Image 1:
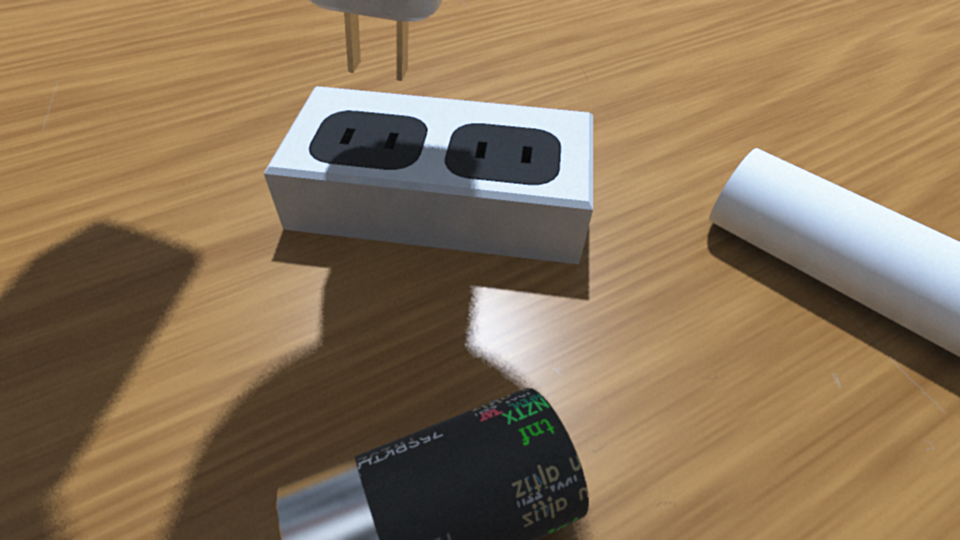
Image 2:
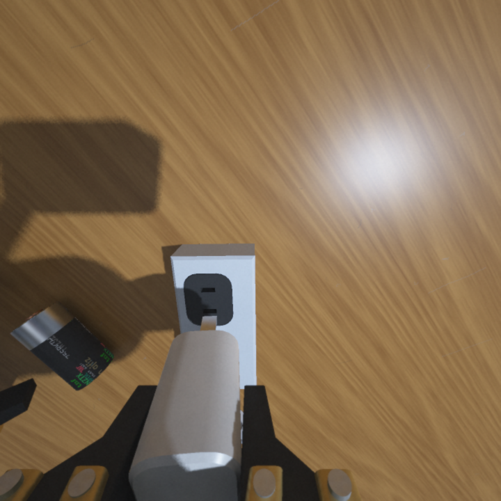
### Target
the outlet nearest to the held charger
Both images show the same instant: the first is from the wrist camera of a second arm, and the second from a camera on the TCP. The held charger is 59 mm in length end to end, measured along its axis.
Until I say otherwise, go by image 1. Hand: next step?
Swing the held charger's back end 5° left and 3° to the near side, pivoting on its tip. Move the held charger 5 mm left and 3 mm to the near side. Then slide it straight in.
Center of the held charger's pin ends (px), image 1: (378, 71)
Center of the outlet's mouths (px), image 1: (369, 138)
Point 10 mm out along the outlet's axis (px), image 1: (364, 107)
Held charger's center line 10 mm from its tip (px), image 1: (377, 33)
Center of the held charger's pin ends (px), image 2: (211, 328)
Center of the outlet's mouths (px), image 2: (208, 300)
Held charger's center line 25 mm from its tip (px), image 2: (205, 374)
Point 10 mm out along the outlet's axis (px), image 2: (205, 311)
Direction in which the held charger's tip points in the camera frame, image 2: [-0.08, -0.39, 0.92]
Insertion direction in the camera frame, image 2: [0.00, -0.32, 0.95]
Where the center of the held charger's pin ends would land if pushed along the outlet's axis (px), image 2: (216, 306)
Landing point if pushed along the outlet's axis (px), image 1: (385, 131)
